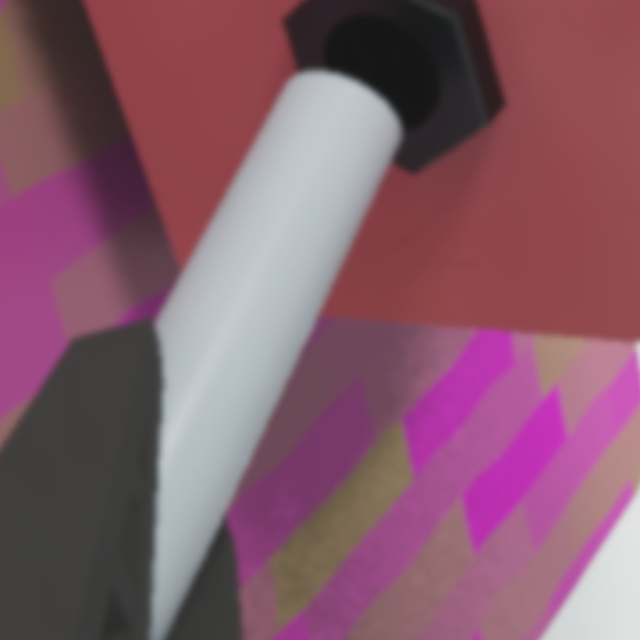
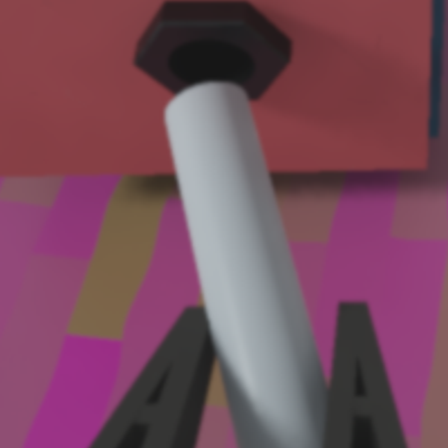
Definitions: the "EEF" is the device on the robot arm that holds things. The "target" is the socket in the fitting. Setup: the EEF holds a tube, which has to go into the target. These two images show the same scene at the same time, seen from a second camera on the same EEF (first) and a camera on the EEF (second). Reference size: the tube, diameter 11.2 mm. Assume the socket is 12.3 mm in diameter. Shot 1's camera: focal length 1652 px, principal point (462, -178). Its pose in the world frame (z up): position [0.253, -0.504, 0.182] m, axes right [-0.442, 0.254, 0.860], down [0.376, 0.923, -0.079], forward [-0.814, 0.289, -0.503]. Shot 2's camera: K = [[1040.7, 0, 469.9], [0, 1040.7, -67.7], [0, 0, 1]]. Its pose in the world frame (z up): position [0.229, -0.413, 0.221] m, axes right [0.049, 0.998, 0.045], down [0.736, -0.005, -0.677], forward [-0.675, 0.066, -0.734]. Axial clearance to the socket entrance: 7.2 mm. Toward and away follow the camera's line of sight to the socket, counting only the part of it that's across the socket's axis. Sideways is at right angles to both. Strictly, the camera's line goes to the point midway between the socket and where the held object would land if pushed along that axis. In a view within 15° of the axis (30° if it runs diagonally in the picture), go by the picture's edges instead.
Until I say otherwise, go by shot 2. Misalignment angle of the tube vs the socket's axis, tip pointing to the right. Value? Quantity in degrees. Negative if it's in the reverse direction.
-18

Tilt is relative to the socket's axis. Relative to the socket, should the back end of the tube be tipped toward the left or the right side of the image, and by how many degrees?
Toward the left side, 18 degrees

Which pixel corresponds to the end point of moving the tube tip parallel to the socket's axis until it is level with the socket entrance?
(212, 65)

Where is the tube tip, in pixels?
(206, 108)

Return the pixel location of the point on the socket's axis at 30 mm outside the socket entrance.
(182, 264)

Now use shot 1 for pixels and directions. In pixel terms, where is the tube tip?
(341, 115)

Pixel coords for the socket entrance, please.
(380, 73)

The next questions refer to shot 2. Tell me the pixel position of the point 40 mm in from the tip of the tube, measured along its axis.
(276, 388)

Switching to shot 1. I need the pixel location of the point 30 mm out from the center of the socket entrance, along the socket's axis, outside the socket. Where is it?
(193, 267)

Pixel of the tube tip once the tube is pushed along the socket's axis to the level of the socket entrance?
(380, 75)

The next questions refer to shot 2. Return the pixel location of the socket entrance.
(211, 65)

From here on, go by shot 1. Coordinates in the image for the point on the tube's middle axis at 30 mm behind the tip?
(187, 417)

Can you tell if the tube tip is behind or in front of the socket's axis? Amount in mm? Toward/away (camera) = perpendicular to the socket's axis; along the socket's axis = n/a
Behind, 0.1 mm

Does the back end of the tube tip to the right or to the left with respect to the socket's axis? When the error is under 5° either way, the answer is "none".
Right
